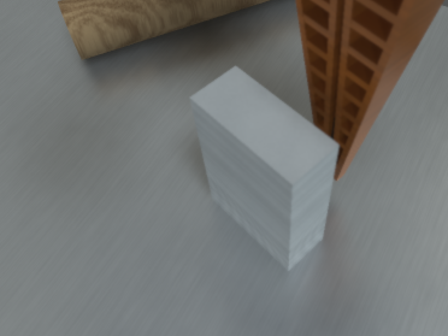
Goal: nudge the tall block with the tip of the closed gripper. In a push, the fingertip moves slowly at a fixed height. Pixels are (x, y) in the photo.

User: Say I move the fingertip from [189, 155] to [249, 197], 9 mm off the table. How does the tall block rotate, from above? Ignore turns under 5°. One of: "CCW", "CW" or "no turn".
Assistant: no turn
